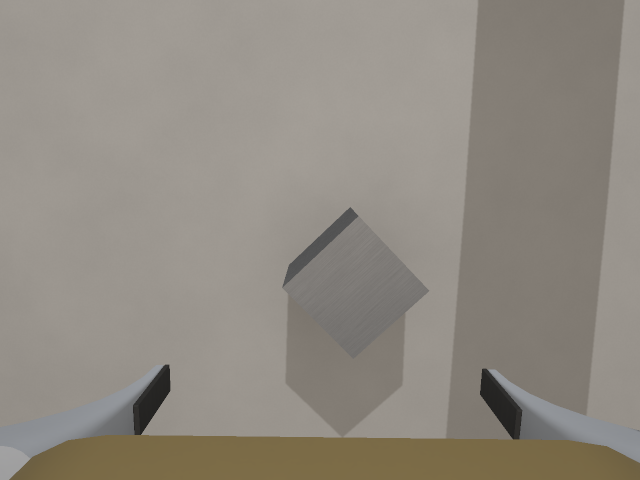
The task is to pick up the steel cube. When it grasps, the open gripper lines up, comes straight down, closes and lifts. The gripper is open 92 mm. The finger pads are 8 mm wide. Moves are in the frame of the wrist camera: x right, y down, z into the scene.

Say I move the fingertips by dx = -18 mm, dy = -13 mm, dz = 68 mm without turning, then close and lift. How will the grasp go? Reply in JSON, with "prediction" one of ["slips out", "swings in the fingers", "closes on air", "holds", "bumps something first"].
{"prediction": "bumps something first"}

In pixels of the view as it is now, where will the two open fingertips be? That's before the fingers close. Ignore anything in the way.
(183, 300) and (384, 303)

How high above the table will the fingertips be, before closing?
16 mm
